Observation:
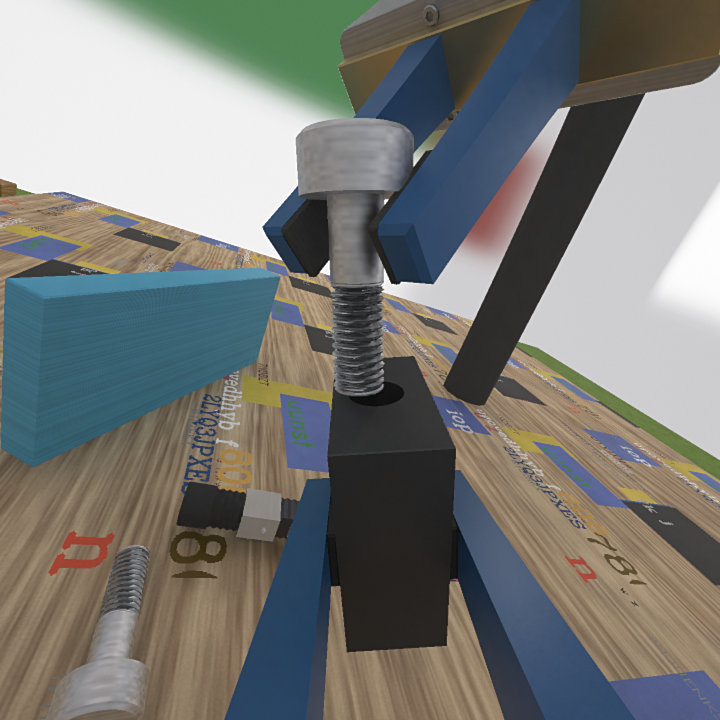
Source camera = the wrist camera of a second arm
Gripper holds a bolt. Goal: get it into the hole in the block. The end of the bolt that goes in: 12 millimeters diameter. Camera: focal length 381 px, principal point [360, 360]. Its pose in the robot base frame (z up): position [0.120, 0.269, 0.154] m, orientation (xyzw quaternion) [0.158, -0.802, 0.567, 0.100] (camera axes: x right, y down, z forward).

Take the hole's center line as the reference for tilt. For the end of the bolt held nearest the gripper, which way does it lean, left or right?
right

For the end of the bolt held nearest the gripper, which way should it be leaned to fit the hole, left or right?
left

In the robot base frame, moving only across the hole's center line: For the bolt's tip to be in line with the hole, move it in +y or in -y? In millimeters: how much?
-y, 2 mm

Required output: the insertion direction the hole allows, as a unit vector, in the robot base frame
[-0.38, -0.07, -0.92]

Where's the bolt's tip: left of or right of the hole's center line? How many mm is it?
Left, 4 mm

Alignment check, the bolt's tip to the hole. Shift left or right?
Right

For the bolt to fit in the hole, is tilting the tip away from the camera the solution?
Yes

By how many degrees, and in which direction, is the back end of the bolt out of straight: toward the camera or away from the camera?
3°, away from the camera

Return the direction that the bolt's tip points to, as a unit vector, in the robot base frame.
[-0.36, -0.01, -0.93]

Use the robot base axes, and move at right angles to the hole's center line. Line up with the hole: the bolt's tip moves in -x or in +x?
-x

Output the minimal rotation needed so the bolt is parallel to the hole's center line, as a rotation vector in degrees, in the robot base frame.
[-3, 2, 1]

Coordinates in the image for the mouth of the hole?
[376, 392]

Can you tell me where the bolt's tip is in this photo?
[359, 387]

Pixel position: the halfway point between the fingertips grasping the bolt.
[336, 257]

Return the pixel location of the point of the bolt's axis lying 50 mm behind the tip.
[354, 150]

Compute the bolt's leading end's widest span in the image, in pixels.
49 px

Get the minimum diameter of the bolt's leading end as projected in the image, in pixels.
18 px

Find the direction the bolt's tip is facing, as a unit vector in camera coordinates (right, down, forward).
[0.02, 0.95, 0.31]

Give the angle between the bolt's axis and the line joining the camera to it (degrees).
68°

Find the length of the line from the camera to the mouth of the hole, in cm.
9.2 cm

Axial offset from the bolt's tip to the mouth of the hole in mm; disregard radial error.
2 mm

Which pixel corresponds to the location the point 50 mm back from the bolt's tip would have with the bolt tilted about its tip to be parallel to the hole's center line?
[344, 147]

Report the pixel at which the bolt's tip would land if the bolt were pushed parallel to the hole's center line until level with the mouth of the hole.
[359, 395]
